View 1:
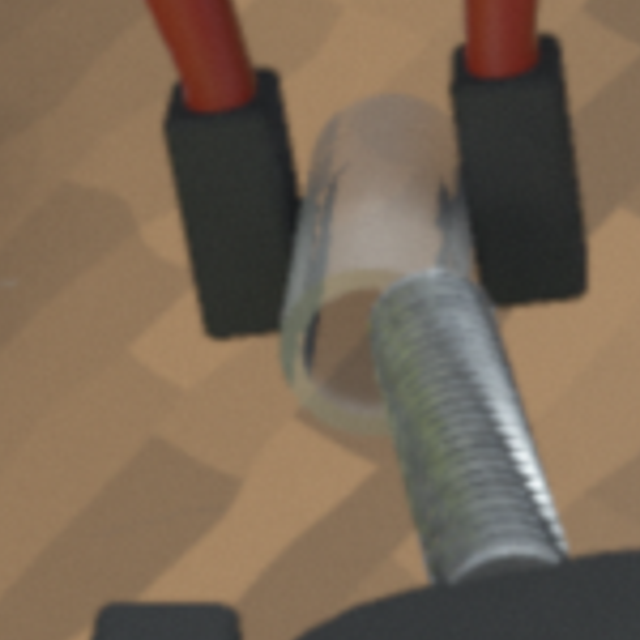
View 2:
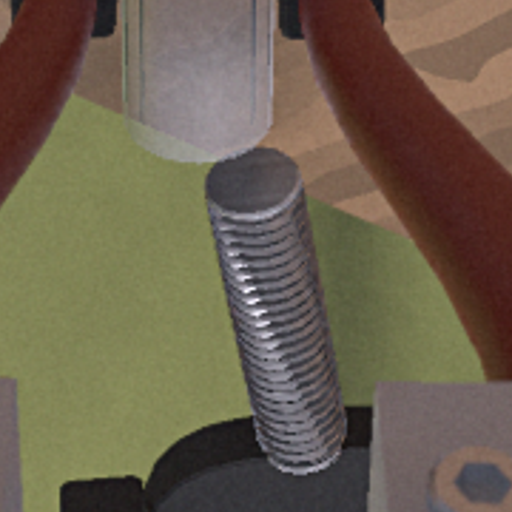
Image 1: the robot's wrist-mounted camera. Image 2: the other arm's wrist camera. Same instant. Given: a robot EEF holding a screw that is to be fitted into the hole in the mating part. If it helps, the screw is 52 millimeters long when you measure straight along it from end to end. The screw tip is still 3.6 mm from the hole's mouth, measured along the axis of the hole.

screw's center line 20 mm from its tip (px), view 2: (286, 353)
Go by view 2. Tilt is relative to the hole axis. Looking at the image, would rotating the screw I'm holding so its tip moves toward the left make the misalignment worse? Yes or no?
Yes
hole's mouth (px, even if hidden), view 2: (197, 115)
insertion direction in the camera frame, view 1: [0.02, -0.48, 0.88]
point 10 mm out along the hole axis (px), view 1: (364, 427)
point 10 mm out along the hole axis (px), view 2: (197, 215)
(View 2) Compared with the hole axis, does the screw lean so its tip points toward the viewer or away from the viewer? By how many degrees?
toward, 5.4°
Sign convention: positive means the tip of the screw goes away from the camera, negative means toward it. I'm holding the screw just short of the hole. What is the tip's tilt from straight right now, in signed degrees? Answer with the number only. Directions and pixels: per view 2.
-5.4
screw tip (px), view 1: (430, 323)
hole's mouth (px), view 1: (372, 352)
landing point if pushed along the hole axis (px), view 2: (252, 142)
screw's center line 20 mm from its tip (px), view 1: (479, 500)
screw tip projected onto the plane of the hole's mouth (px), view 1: (432, 297)
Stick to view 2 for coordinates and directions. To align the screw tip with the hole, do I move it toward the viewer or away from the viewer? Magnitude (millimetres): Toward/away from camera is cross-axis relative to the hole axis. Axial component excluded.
away, 3.3 mm
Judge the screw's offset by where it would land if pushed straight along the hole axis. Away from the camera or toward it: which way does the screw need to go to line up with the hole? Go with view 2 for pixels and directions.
away
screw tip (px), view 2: (251, 179)
